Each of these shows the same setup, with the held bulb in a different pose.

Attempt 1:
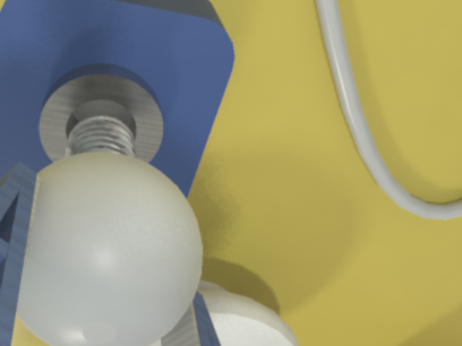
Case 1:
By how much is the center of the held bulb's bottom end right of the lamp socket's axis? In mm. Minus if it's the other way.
0.0

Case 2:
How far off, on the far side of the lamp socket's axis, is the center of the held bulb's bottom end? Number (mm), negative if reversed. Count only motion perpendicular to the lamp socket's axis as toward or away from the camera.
0.0

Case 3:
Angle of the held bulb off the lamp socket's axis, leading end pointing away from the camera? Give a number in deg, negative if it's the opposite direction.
0

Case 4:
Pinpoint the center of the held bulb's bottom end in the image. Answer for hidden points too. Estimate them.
[101, 144]

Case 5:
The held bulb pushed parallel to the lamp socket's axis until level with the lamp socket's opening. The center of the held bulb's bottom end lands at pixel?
[101, 131]

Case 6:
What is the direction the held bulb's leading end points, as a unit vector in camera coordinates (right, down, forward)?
[0.00, -0.58, 0.81]

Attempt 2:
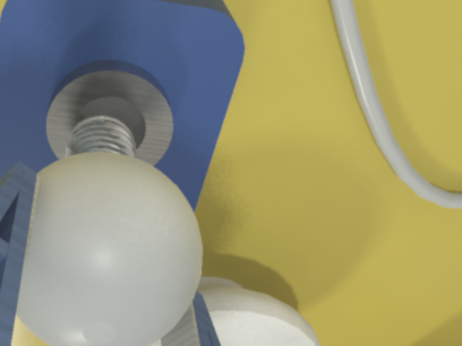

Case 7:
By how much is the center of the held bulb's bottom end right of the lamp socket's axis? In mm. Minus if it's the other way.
-2.1

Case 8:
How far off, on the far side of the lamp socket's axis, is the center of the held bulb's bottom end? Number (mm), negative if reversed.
1.9

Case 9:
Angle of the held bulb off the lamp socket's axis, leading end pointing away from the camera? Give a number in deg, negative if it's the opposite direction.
0

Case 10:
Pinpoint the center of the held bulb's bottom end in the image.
[101, 144]

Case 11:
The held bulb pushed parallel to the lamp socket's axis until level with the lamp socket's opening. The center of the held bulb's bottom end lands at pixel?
[101, 136]

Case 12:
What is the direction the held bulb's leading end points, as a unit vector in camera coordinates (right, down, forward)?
[0.00, -0.58, 0.81]

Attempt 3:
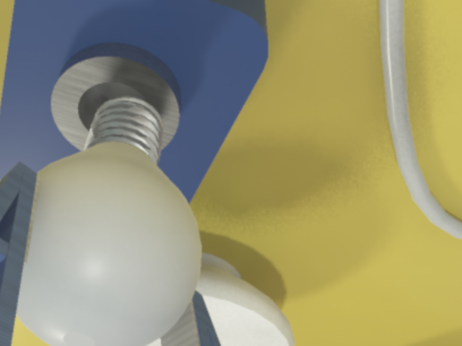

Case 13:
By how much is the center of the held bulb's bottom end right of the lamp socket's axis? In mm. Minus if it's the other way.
4.0

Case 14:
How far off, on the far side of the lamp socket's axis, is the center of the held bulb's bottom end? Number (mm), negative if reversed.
-0.9

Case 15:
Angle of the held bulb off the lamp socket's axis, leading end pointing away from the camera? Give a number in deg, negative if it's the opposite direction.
0

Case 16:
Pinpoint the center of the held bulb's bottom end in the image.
[128, 124]

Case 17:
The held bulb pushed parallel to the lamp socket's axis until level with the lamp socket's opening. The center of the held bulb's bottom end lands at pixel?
[130, 114]

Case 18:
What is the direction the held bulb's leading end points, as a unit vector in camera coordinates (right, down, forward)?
[0.17, -0.69, 0.70]

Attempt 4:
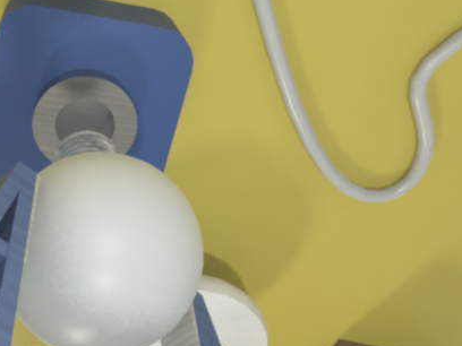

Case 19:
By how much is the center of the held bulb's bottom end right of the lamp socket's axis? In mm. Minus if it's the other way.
-0.5

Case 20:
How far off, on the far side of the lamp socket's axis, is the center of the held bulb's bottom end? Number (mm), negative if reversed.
-4.8

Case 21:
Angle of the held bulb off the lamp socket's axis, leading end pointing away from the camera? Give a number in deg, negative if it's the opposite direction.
2

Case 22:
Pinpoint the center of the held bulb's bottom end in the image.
[86, 160]

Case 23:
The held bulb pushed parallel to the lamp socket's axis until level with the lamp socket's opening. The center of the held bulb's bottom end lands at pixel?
[82, 111]

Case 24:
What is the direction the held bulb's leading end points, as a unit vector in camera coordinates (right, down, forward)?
[-0.10, -0.49, 0.87]
